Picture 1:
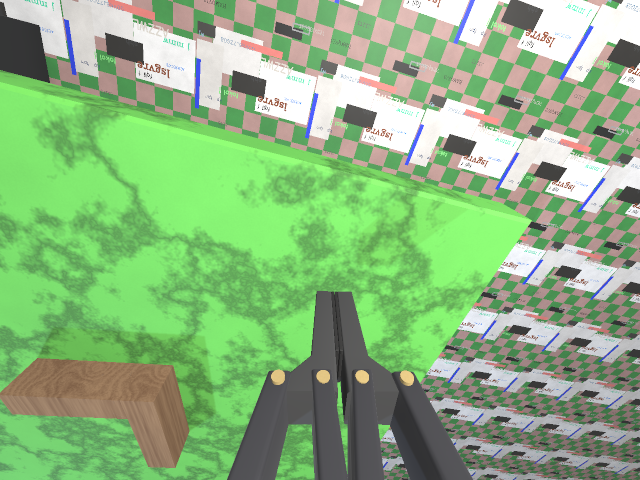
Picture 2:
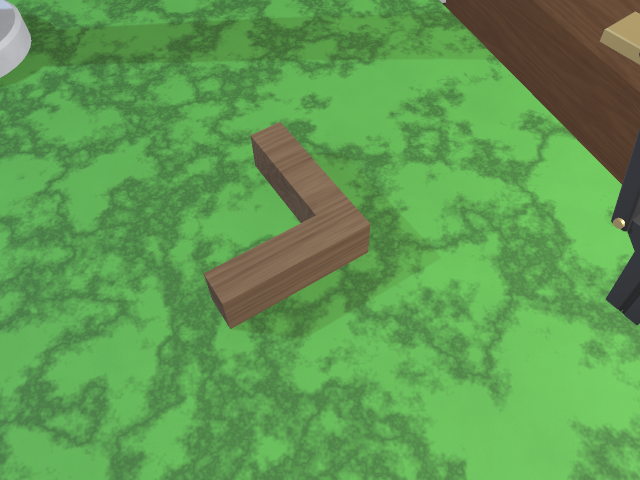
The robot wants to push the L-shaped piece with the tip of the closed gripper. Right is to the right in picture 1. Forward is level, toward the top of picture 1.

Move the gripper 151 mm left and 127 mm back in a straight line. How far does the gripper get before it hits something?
About 133 mm
